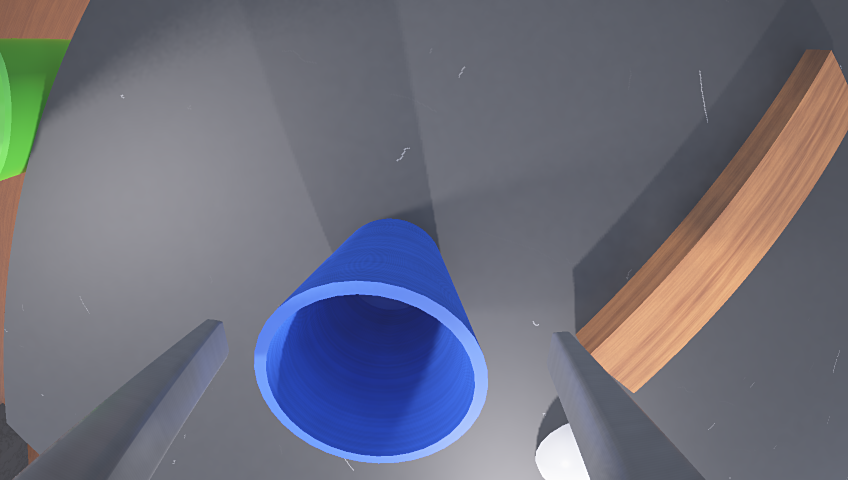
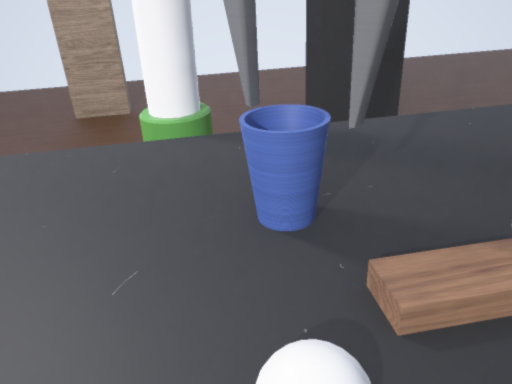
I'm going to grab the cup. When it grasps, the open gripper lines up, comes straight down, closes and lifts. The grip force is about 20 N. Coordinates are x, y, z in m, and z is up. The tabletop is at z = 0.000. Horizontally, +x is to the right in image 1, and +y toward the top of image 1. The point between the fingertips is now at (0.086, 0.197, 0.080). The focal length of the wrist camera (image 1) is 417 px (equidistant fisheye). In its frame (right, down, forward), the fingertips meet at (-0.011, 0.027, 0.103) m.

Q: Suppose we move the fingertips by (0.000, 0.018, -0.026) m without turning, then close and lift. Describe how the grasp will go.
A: It slips out as the fingers close.

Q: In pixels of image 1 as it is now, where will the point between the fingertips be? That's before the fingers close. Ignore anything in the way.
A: (389, 243)

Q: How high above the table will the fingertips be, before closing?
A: 0.053 m
